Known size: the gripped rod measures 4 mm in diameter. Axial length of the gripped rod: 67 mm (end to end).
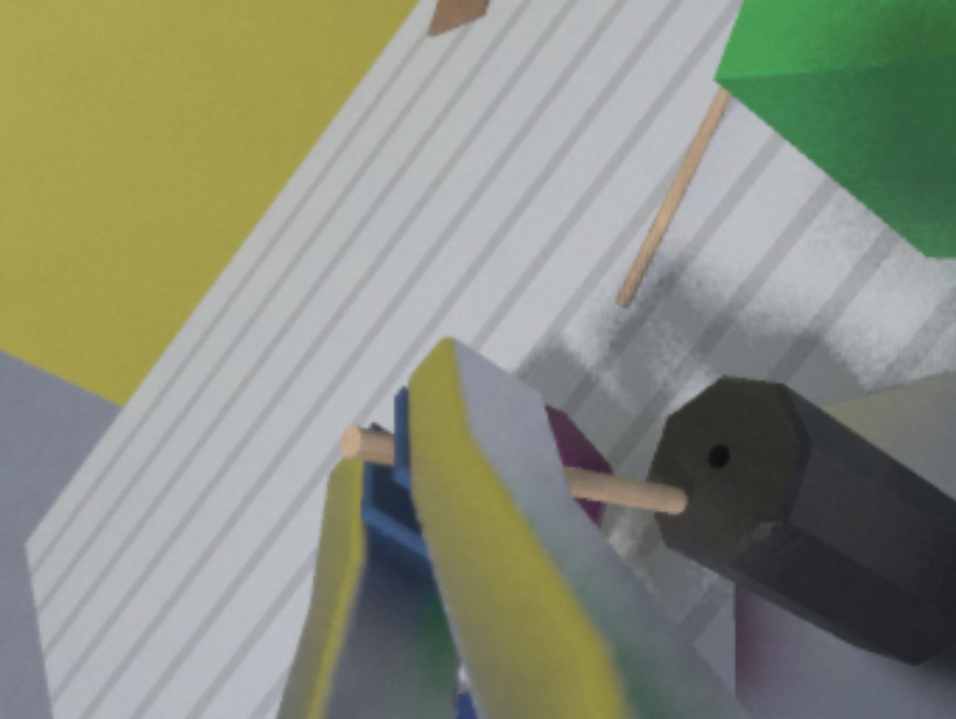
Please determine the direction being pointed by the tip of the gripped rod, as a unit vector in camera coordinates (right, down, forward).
[0.75, 0.26, 0.61]
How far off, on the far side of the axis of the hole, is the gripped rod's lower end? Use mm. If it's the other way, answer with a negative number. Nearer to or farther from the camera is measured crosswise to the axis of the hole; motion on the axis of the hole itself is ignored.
-2.8
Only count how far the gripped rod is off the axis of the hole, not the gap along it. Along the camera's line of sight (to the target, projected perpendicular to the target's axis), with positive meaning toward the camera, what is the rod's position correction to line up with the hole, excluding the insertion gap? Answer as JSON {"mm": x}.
{"mm": -2.8}
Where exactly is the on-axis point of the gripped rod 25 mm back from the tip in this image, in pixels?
x=571, y=481
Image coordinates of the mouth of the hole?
x=718, y=456
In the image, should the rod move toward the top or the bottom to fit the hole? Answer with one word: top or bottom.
top
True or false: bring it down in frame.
False
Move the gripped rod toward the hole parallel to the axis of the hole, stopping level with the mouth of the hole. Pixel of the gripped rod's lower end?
x=702, y=515
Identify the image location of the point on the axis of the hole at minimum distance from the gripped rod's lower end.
x=693, y=441
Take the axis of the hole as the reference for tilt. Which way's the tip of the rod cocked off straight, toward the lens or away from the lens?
Away
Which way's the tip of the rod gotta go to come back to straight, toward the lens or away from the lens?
Toward
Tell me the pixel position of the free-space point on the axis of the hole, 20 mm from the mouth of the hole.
x=640, y=409
